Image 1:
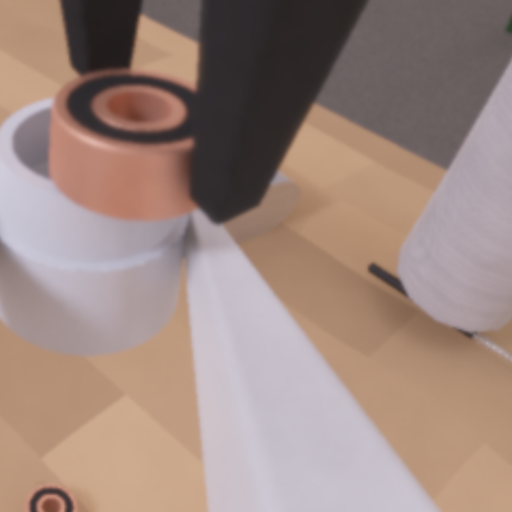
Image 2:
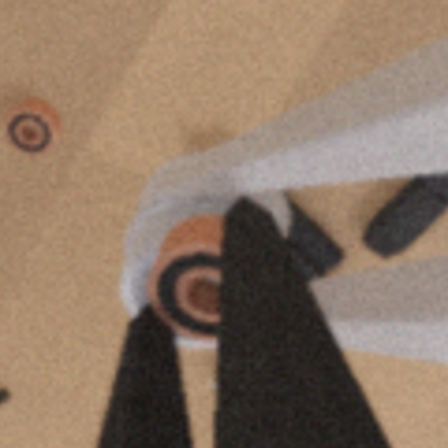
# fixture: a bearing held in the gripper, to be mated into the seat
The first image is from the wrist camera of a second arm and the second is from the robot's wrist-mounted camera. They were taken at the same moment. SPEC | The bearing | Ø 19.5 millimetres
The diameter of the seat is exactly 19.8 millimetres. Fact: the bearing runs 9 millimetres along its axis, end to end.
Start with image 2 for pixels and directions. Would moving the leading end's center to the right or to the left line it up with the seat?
left
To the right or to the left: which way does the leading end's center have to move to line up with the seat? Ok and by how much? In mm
left, 3.2 mm
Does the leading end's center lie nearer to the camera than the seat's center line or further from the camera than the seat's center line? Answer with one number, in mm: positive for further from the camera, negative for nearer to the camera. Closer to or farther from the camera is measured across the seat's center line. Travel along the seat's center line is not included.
-8.0
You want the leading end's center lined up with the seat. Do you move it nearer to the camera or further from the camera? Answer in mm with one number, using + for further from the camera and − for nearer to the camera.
8.0
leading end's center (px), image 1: [132, 171]
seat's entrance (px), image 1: [90, 141]
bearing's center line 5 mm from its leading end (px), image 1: [136, 134]
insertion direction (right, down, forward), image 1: [-0.03, 0.83, 0.56]
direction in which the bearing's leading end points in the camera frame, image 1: [-0.06, 0.84, 0.54]
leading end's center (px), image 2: [219, 264]
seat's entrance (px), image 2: [189, 293]
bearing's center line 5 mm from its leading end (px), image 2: [213, 282]
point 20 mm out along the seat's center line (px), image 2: [166, 371]
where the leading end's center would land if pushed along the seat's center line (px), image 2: [220, 262]
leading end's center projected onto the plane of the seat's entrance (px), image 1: [131, 175]
